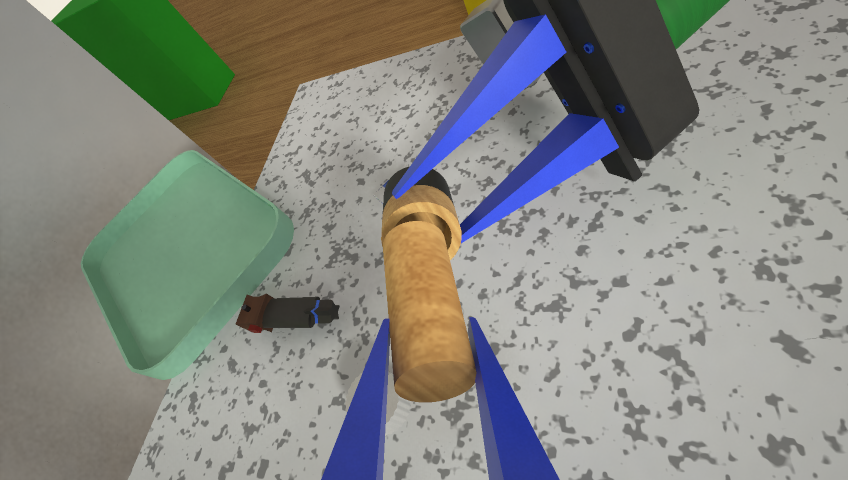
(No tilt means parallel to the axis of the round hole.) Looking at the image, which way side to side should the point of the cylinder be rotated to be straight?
Right
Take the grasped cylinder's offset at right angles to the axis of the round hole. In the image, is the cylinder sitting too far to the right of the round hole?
No
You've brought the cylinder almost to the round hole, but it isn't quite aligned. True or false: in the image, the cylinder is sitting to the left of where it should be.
True
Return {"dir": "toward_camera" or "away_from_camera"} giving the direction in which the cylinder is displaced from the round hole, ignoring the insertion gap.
{"dir": "toward_camera"}
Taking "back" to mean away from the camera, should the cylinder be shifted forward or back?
back
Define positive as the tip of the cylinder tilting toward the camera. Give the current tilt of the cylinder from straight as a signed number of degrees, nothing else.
14.4
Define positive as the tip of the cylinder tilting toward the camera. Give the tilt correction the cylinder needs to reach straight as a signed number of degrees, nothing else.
-14.4
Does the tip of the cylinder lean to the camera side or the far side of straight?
It leans to the camera side, by 14.4°.
